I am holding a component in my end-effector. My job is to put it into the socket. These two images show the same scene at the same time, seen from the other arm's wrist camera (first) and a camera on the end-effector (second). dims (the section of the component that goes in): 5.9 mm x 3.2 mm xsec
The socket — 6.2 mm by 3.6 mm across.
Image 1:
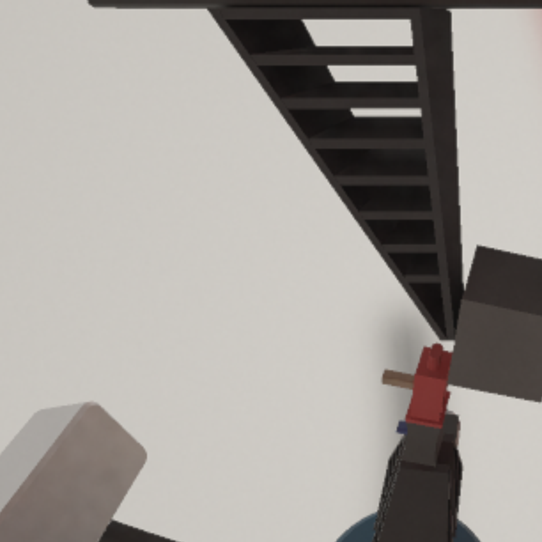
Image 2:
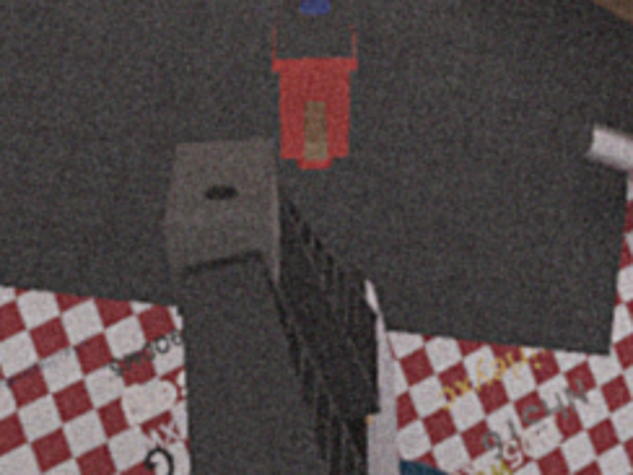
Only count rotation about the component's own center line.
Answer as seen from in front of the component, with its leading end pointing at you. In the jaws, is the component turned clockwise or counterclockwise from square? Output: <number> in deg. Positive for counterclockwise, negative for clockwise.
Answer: -5
